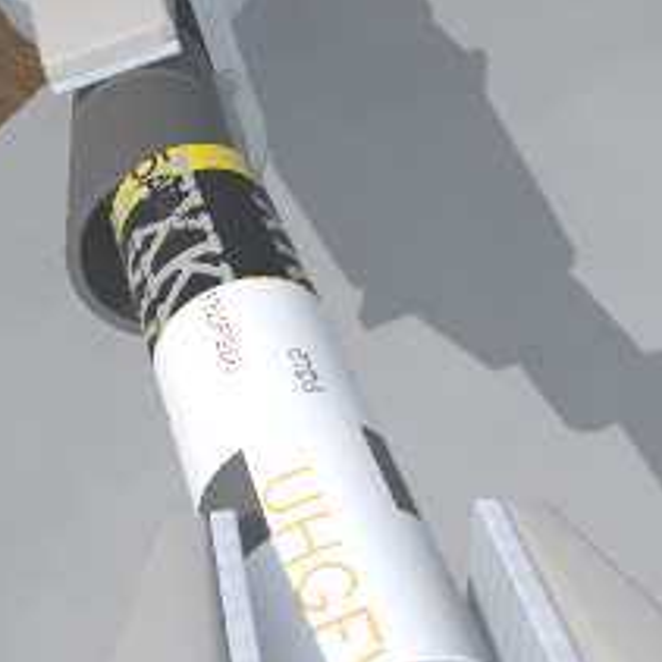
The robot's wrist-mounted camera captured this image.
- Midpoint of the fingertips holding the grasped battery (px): [349, 602]
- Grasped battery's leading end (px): [187, 205]
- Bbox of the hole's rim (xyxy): [79, 172, 248, 326]
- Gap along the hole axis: 2.0 mm
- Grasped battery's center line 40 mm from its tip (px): [333, 585]
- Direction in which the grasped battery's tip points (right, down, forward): [-0.22, -0.54, 0.81]
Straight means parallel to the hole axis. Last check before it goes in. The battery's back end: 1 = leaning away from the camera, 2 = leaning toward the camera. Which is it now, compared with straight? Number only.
1
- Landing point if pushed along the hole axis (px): [186, 196]
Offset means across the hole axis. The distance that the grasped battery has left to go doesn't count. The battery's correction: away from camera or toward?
Away from the camera.
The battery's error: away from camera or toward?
Toward the camera.
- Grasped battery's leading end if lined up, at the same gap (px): [165, 260]
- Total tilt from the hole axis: 17°
